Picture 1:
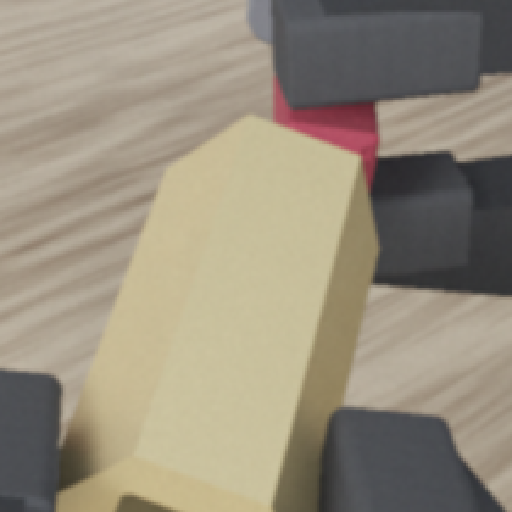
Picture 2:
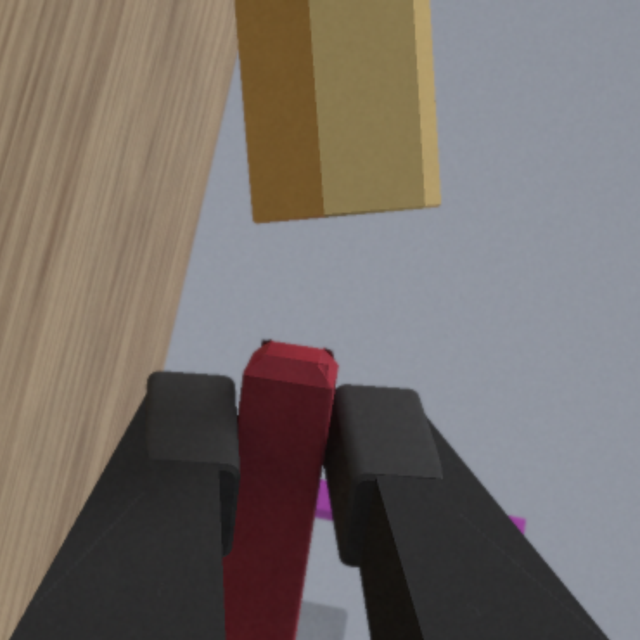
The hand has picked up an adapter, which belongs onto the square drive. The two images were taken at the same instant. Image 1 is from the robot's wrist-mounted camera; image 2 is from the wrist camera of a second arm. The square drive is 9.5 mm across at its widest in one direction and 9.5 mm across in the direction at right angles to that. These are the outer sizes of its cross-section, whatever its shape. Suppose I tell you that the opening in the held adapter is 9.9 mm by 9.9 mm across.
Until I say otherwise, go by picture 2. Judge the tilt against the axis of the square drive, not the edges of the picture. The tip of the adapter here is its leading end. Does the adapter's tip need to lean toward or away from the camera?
It needs to lean away from the camera.
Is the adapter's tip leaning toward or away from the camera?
It's leaning toward the camera.
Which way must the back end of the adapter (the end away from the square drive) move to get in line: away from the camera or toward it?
Toward it
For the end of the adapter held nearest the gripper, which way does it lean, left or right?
left
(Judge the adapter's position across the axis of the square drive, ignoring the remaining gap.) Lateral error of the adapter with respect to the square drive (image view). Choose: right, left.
Right
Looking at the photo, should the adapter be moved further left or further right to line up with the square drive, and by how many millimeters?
Further left, 4 mm
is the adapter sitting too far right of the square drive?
yes
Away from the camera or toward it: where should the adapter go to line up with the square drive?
Toward it
